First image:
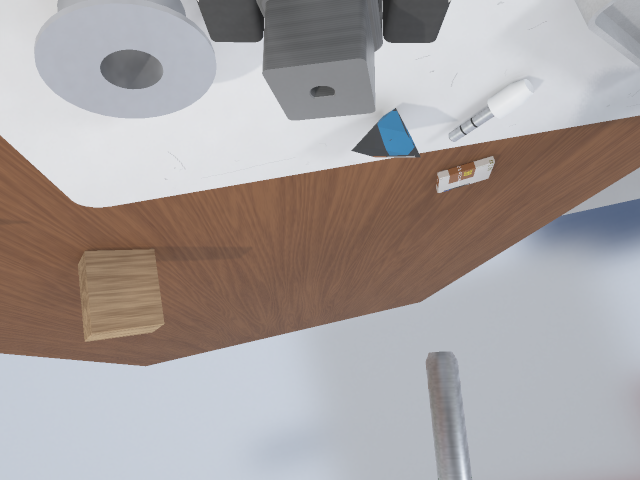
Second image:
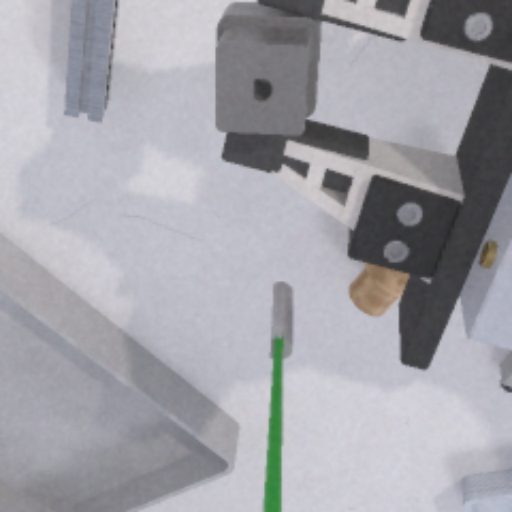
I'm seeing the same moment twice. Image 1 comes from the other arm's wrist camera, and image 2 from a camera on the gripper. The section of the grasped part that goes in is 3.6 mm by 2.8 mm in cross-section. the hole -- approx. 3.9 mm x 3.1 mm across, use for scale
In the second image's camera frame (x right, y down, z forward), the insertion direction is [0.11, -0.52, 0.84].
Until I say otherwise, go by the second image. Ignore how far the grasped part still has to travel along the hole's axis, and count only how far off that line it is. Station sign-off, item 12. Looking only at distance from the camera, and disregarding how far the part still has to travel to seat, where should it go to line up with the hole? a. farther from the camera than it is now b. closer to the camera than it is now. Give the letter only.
b
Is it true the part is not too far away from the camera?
No
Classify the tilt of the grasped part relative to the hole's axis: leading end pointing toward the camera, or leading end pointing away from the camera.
toward
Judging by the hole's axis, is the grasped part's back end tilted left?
no
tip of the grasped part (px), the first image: (440, 352)
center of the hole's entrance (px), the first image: (322, 93)
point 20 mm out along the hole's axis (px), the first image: (321, 214)
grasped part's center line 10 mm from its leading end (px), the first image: (451, 445)
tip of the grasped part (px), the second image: (280, 289)
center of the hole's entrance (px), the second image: (260, 90)
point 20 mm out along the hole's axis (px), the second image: (248, 131)
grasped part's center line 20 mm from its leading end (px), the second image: (277, 379)
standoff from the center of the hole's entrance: 39.4 mm
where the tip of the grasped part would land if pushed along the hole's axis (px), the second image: (296, 179)
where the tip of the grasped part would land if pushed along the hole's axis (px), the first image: (425, 54)
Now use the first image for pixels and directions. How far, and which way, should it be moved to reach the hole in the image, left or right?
15.1 mm left
